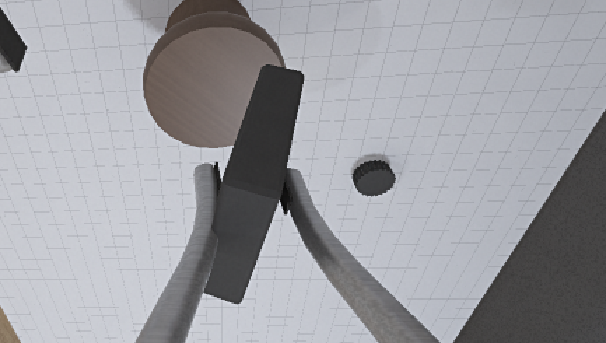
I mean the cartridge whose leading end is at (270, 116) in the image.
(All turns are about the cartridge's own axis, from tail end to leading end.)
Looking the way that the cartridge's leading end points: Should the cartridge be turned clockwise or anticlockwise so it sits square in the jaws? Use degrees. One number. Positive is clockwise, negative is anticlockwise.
19
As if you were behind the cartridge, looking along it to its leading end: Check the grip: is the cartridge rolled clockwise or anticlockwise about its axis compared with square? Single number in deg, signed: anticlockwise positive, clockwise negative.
19
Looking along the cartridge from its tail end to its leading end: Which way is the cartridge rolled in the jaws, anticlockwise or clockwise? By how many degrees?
Anticlockwise, 19 deg
